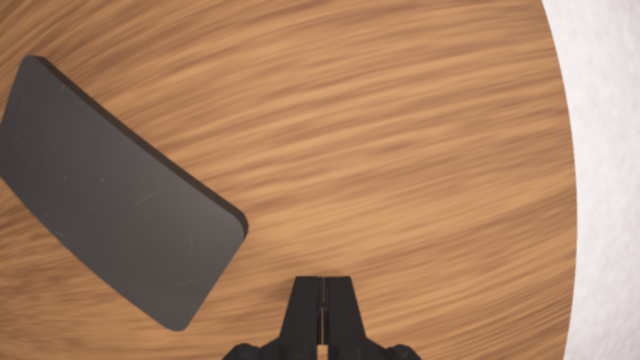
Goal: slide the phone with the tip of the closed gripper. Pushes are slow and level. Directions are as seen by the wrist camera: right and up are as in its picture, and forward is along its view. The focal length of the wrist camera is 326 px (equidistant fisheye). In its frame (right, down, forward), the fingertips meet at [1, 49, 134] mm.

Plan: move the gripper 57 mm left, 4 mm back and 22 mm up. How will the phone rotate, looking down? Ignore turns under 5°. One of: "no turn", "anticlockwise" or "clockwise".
no turn
